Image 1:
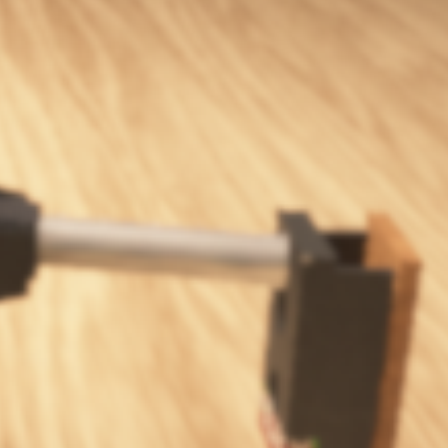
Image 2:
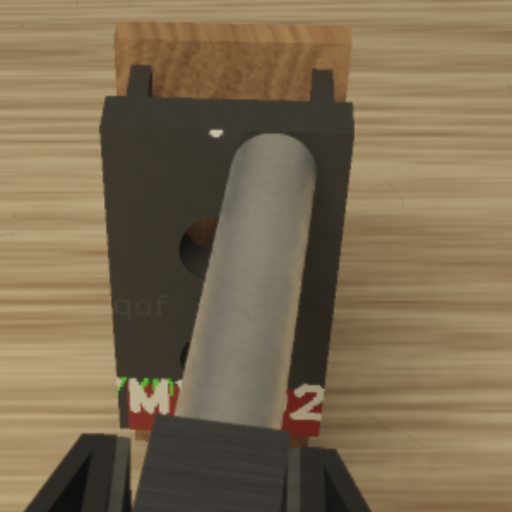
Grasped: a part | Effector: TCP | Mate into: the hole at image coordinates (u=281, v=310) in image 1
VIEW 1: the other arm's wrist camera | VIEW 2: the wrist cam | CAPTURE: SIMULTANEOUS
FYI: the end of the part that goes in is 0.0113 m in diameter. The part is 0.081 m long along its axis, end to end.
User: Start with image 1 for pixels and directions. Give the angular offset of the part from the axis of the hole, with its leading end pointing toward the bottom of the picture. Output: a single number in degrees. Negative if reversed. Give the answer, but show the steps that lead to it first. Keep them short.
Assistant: Leading end at (285, 262)
50 mm back along its center line: (57, 242)
If it were straight, that would be at (57, 254)
The difference has a component of 11.9 px toward the top of the picture
At about 4.74 px/mm, that's 11.9 / 4.74 = 2.5 mm
Its tail end leans asin(2.5 / 50) = 3° that way, so its leading end points toward the bottom of the picture
So: 3

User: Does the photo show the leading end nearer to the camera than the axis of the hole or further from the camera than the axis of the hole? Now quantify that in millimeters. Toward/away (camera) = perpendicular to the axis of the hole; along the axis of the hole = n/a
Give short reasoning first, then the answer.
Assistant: Image 1: leading end at (285, 262), hole at (281, 310)
Image 2: leading end at (273, 171), hole at (219, 251)
Let g be the gap along the axis, d the offset away from image 1's camera, and s the offset downward in image 1
s ≈ -10.9 mm
In image 1 it looks -0.7 mm out along the axis: 0.98 g + 0.2 d = -0.7
In image 2 it looks 6.5 mm across the axis (right is positive): -0.92 d + 0.39 s = 6.5
Solving: g = 1.7 mm, d = -11.7 mm
So: 11.7 mm nearer

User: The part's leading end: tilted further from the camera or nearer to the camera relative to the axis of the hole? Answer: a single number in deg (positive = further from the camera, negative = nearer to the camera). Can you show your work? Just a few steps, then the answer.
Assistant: If it were straight, the part would be seen about 79° from end-on
It's seen about 83° from end-on
Its tail end leans 83 - 79 = 4° further from the camera, so its leading end points nearer to the camera
So: -4

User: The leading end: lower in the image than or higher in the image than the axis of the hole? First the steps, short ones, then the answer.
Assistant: Leading end at (285, 262), hole at (281, 310)
Gap along the axis ≈ 1.6 mm
Pushed straight in, it lands at (292, 262)
Its miss has a component of 48.5 px toward the top of the picture
Scale that way ≈ 4.45 px/mm
Offset = 48.5 / 4.45 = 10.9 mm
So: higher
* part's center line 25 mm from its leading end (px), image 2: (252, 289)
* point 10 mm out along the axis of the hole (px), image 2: (216, 296)
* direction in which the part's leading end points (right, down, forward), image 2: [0.16, -0.74, 0.65]
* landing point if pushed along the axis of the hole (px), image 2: (273, 164)

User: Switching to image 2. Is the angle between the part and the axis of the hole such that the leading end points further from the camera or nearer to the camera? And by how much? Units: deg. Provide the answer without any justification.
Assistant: 1° further
